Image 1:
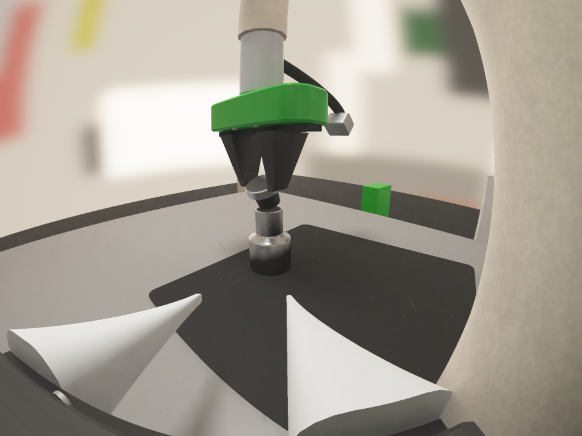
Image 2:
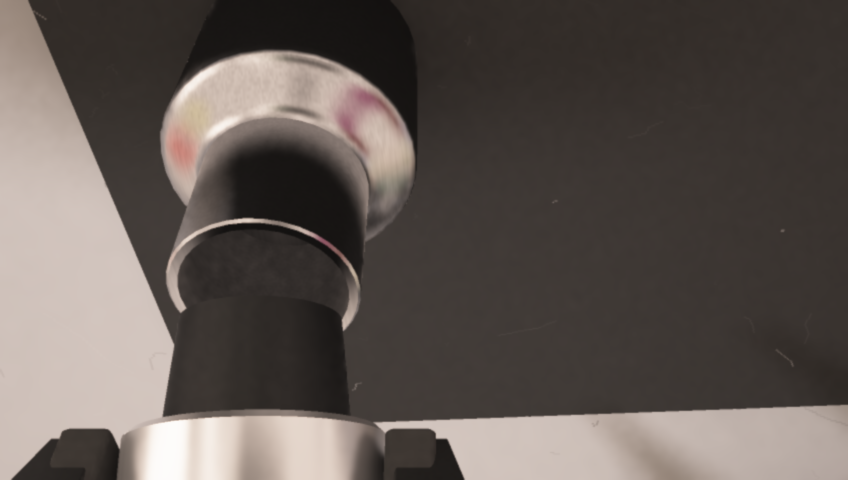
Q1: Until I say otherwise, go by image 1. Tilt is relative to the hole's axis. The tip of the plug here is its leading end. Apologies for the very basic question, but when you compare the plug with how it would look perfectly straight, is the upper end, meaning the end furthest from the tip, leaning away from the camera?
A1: No
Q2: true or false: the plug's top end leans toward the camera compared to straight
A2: true
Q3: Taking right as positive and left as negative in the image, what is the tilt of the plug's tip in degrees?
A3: 16°
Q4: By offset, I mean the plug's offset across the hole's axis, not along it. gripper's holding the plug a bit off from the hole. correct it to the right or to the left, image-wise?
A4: to the left
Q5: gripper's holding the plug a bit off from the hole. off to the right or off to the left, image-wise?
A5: to the right
